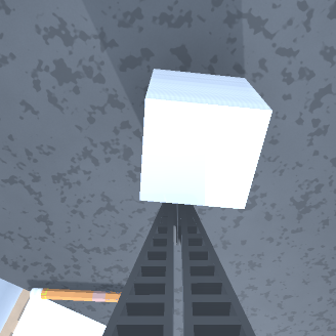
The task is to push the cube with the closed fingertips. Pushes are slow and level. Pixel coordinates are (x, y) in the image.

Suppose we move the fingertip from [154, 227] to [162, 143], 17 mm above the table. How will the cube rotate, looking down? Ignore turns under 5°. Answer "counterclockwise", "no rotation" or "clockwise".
clockwise
